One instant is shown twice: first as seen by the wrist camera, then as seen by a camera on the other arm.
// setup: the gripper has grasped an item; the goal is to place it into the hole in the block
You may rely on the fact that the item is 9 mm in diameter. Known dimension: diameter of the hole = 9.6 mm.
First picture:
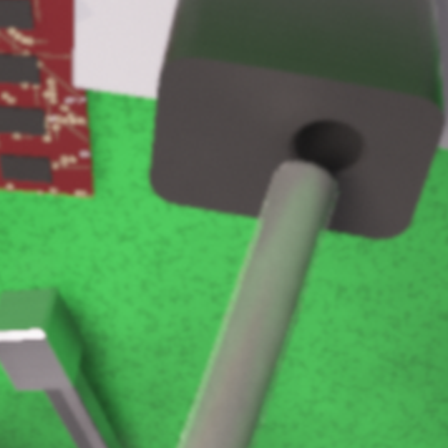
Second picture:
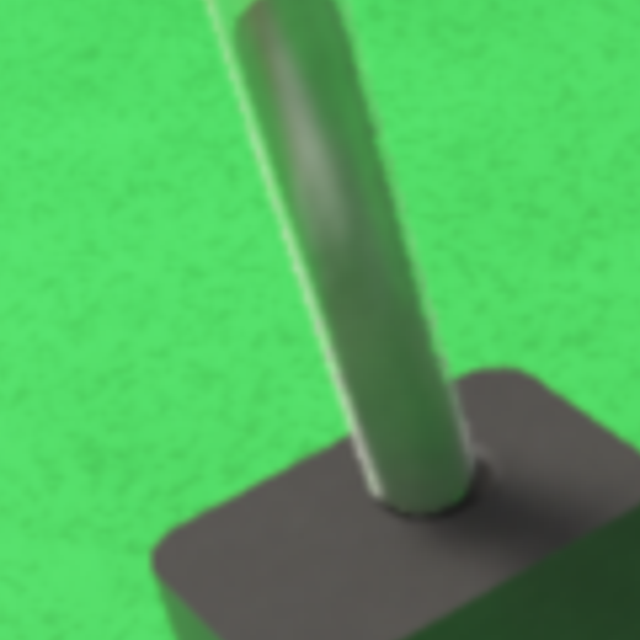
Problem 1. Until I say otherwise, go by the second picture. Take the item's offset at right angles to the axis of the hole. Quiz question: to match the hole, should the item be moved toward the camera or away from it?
Away from it
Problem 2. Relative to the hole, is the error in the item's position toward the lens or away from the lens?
Toward the lens
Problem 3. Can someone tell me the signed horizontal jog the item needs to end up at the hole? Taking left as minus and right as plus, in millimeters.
+1.0 mm
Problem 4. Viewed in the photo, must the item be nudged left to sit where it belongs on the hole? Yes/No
No
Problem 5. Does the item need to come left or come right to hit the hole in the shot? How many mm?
Right, 1.0 mm
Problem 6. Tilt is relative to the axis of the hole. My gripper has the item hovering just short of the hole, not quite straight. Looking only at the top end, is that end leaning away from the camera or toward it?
Toward the camera.
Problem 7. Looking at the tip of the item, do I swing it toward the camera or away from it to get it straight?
Toward
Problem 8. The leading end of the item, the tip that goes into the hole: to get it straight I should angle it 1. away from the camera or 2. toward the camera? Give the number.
2
